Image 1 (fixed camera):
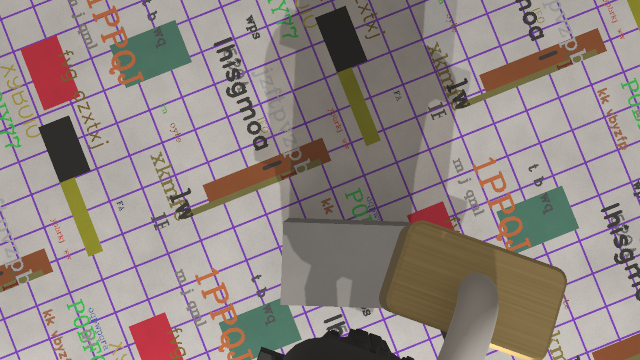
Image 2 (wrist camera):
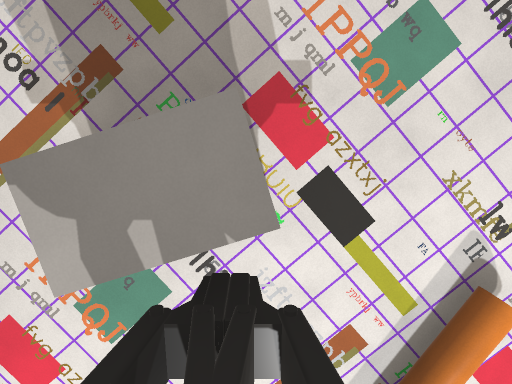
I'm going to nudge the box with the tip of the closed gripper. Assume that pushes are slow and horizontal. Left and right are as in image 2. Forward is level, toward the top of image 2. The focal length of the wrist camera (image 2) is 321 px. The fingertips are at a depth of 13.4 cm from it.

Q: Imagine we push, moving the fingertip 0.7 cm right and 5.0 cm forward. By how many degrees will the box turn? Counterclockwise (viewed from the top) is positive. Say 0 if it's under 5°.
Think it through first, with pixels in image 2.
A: The push goes from (231, 298) to (247, 177).
In image 2, it goes mostly up.
The center of mass is at (169, 185).
The push's line passes right of the center of mass.
Pushing up, right of the center of mass, turns it counterclockwise.
Answer: 30

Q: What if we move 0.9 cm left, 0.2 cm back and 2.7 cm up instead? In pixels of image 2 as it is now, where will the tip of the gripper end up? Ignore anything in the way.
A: (197, 340)

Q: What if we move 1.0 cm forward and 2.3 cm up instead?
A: (225, 299)

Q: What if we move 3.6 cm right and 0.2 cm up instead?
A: (318, 300)

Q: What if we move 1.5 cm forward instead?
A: (230, 262)
